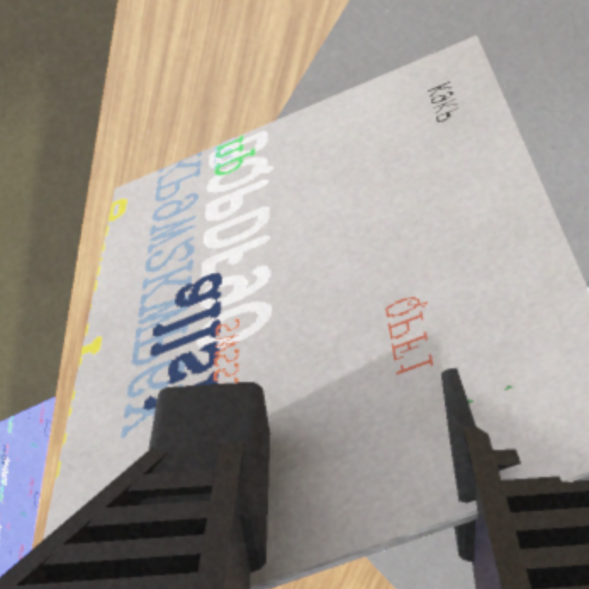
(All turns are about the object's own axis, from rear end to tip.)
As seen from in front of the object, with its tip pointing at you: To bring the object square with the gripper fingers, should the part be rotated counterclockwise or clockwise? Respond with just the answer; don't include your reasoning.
counterclockwise

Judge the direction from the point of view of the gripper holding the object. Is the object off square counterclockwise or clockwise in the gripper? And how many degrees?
counterclockwise, 19 degrees

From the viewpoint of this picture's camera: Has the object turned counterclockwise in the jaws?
yes

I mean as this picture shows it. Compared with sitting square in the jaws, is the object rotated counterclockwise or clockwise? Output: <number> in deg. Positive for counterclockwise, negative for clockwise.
19
